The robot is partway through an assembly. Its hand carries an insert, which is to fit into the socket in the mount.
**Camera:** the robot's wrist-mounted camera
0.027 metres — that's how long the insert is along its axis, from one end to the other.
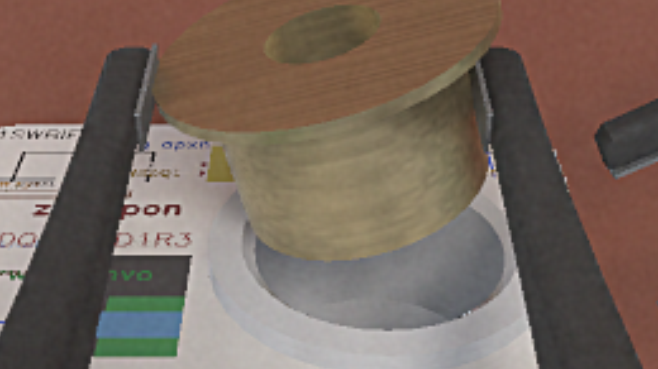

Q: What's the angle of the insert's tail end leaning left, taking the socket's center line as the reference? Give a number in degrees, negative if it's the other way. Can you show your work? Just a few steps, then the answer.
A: Leading end at (366, 181)
20 mm back along its center line: (333, 71)
If it were straight, that would be at (369, 68)
The difference has a component of 35.5 px left
At about 6.78 px/mm, that's 35.5 / 6.78 = 5.2 mm
Its tail end leans asin(5.2 / 20) = 15° that way, so its leading end points right
So: 15

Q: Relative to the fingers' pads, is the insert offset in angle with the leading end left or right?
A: right

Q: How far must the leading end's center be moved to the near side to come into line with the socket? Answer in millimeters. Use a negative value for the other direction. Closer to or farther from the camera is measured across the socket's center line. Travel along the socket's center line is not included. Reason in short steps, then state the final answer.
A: Leading end at (366, 181), socket at (379, 238)
Gap along the axis ≈ 7.4 mm
Pushed straight in, it lands at (365, 220)
Its miss has a component of 17.6 px to the far side
Scale that way ≈ 3.74 px/mm
Offset = 17.6 / 3.74 = 4.7 mm
So: 4.7

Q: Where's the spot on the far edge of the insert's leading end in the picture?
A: (368, 118)

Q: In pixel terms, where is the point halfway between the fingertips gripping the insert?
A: (313, 61)

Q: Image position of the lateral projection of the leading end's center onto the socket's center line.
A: (381, 199)
